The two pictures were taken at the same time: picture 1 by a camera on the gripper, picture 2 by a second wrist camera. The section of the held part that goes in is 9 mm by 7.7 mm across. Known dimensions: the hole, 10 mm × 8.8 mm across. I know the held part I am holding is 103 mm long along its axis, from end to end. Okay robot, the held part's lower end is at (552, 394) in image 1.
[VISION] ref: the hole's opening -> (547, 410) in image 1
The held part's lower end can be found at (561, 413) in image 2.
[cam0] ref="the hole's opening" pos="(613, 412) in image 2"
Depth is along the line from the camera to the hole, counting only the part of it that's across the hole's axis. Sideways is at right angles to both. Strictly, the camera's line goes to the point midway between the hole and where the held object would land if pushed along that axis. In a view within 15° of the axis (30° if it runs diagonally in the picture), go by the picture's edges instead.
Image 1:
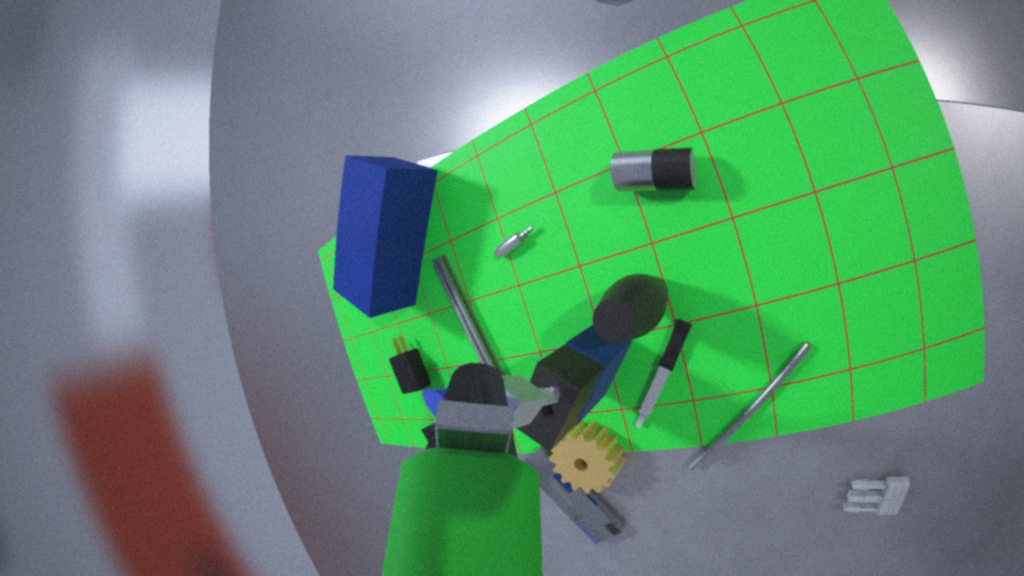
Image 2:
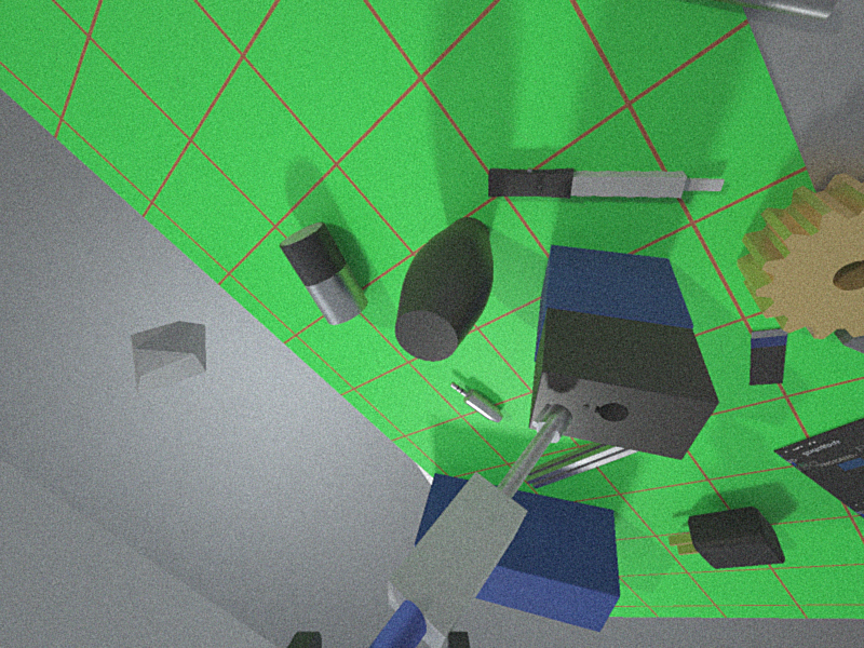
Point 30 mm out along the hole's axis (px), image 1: (517, 435)
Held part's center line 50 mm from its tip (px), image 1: (515, 401)
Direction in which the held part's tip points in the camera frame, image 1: [0.41, 0.19, 0.89]
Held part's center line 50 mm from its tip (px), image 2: (469, 541)
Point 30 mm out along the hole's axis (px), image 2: (622, 499)
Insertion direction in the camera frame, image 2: [0.26, -0.60, 0.76]
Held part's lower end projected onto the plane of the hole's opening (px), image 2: (561, 400)
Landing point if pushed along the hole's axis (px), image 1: (557, 390)
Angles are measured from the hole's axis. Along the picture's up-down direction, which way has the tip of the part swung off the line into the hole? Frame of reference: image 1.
Downward
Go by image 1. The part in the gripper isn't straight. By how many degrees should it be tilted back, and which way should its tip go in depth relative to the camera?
22.9°, tip toward the camera
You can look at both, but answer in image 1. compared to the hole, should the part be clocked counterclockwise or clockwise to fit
counterclockwise
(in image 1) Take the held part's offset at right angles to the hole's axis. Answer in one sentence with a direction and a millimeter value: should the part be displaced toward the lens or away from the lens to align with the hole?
It should be displaced 15 mm away from the lens.
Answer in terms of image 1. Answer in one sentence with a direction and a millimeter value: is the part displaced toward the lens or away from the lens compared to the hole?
It is displaced 15 mm toward the lens.
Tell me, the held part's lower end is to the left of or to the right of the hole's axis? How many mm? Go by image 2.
Left, 16 mm
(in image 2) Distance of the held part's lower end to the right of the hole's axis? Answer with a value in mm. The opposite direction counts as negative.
-16
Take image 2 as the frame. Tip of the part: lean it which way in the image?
Left
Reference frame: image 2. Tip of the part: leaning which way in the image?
Right
